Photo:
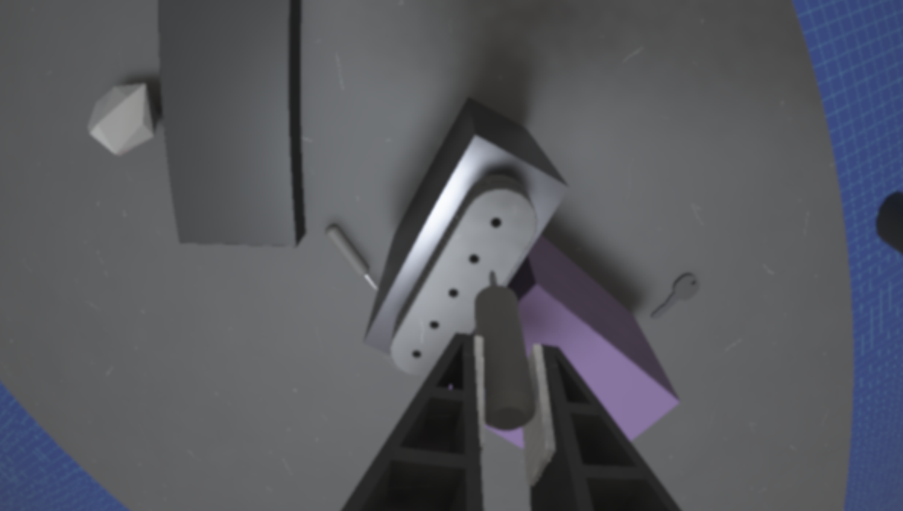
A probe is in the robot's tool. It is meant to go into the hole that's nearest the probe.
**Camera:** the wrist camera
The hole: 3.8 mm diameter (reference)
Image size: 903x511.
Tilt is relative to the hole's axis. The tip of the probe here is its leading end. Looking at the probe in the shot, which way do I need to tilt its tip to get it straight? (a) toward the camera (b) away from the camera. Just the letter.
b

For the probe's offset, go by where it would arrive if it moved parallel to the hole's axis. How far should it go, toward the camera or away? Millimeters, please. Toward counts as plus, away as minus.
-2 mm

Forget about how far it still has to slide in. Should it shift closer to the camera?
No

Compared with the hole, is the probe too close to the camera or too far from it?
Too close

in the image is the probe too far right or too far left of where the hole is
too far left
